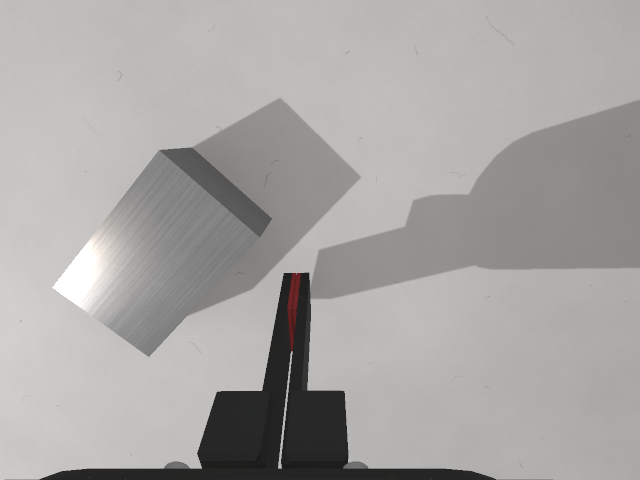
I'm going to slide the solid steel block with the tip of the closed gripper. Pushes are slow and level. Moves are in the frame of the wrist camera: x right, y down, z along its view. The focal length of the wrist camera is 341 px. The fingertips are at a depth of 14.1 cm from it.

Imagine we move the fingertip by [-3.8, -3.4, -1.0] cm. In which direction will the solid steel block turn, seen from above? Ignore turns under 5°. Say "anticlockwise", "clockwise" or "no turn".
anticlockwise
